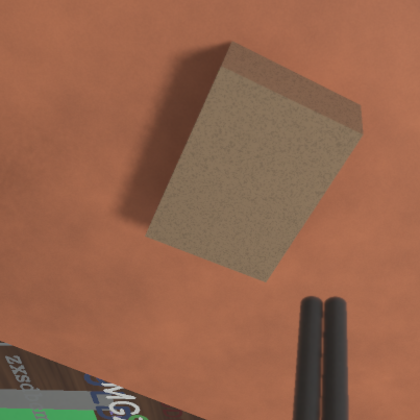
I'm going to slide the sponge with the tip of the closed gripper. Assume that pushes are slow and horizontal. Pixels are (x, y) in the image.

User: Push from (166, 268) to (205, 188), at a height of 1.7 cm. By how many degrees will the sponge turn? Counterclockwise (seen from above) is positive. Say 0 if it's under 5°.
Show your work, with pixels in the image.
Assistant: In the image, it goes mostly up.
The center of mass is at (250, 172).
The push's line passes left of the center of mass.
Pushing up, left of the center of mass, turns it clockwise.
Answer: -11
